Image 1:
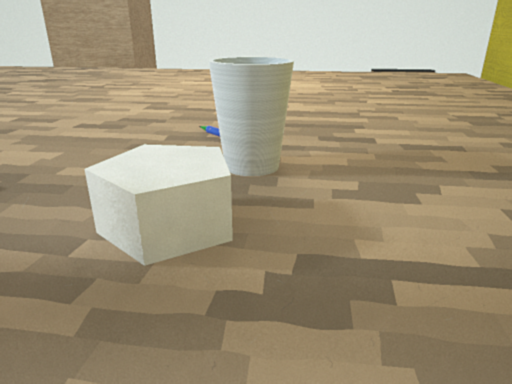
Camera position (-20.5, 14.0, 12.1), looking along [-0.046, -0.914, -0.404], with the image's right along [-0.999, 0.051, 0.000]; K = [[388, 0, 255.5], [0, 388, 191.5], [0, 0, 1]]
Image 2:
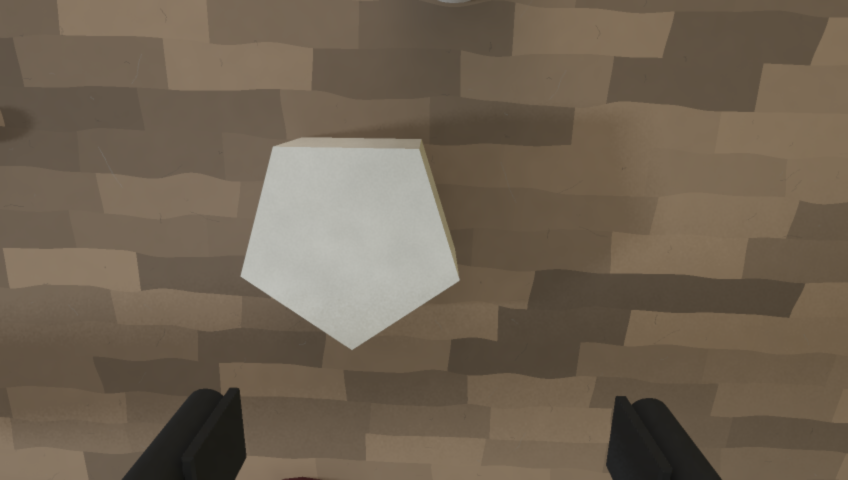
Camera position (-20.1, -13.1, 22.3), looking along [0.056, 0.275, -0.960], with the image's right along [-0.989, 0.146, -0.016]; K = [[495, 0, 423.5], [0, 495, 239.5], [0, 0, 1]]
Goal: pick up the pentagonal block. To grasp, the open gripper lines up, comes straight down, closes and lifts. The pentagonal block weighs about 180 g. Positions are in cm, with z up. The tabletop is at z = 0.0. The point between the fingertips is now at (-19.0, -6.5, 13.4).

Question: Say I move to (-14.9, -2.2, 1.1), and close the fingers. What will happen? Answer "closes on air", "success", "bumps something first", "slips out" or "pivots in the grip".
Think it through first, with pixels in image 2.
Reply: Open fingertips: (277, 345) and (438, 348)
Their height above the table: 1.1 cm
Way in: clear.
Between the pads: nothing. They close 0.7 cm to the side of it.
Answer: closes on air

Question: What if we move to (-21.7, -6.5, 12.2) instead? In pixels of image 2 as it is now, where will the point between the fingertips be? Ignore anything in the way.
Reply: (545, 379)

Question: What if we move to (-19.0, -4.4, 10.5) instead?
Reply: (438, 425)
